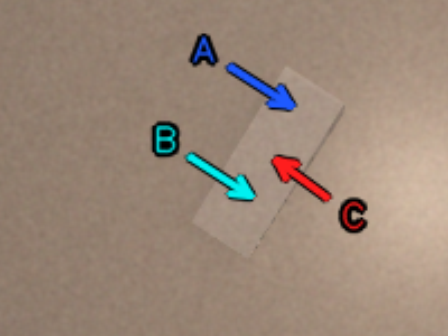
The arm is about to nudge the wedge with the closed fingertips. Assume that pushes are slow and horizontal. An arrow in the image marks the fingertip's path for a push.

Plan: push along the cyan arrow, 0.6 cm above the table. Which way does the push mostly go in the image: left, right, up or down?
right

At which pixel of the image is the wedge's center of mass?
(280, 144)

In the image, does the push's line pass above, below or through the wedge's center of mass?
Below it

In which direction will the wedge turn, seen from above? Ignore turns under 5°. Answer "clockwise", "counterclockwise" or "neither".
counterclockwise
